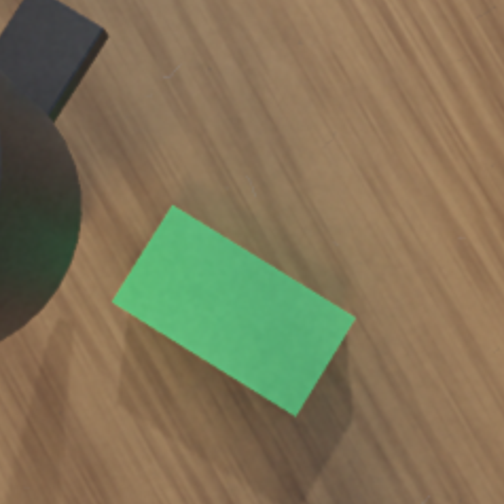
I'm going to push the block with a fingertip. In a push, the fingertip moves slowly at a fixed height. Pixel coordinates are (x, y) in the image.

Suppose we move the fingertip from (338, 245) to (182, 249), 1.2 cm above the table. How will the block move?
It slides, and turns counterclockwise by about 20° (seen from above).
